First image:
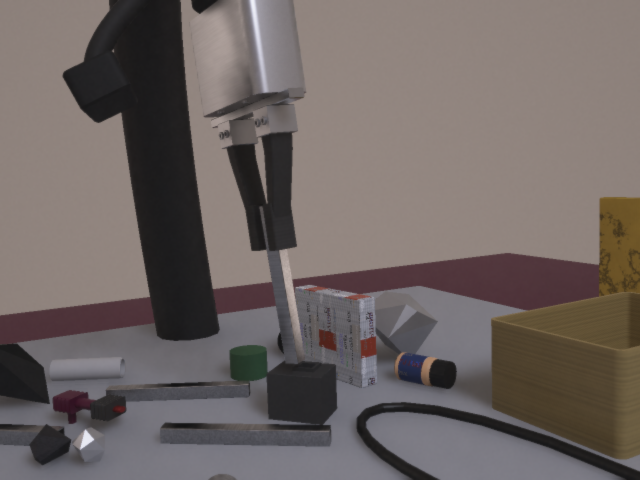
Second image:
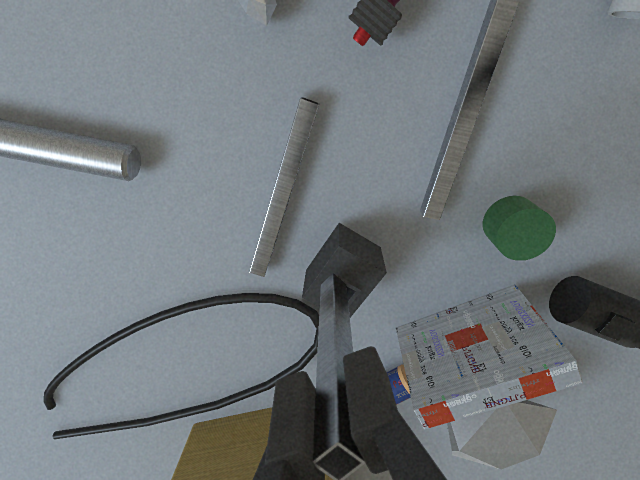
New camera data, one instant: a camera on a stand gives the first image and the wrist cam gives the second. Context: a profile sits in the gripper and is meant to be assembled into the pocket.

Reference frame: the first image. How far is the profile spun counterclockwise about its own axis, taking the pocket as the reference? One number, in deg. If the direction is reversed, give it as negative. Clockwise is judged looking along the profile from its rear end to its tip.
-11
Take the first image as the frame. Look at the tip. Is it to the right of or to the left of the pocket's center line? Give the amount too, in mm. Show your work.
Tip at [295, 361], pocket at [306, 364]
Gap along the axis ≈ 4.8 mm
Pushed straight in, it lands at [295, 368]
Its miss has a component of 11.3 px left
Scale that way ≈ 1.48 px/mm
Offset = 11.3 / 1.48 = 7.6 mm
Final answer: left, 7.6 mm
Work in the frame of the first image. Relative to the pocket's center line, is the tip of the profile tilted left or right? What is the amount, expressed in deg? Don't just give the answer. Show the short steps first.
Tip at [295, 361]
50 mm back along its center line: [283, 288]
If it were straight, that would be at [292, 287]
The difference has a component of 9.1 px left
At about 1.51 px/mm, that's 9.1 / 1.51 = 6.0 mm
Its rear end leans asin(6.0 / 50) = 7° that way, so its tip points right
Final answer: right, 7 degrees
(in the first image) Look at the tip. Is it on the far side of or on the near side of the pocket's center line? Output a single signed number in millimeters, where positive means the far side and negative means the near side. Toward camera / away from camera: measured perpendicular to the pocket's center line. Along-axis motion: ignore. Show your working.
The first image: tip at [295, 361], pocket at [306, 364]
The second image: tip at [333, 285], pocket at [342, 294]
Let g be the gap along the axis, d the offset away from the first image's camera, and s the offset to the right in the first image
s ≈ -7.6 mm
In the first image it looks 2.7 mm out along the axis: 0.96 g + 0.29 d = 2.7
In the second image it looks -4.7 mm across the axis (right is positive): 0.98 d - 0.21 s = -4.7
Solving: g = 4.8 mm, d = -6.4 mm
Final answer: -6.4
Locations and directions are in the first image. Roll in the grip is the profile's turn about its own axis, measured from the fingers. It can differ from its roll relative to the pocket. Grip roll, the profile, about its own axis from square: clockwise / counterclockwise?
counterclockwise
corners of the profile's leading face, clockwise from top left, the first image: [285, 363], [293, 358], [305, 358], [297, 363]
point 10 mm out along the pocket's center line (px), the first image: [306, 350]
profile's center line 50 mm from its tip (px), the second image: [335, 339]
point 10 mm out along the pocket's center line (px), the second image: [342, 304]
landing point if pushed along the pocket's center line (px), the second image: [333, 280]
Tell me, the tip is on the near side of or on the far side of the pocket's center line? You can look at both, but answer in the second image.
near side
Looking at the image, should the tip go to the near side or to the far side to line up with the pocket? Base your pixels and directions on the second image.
far side
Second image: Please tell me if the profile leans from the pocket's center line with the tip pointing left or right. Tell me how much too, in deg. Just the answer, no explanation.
left, 1 degree
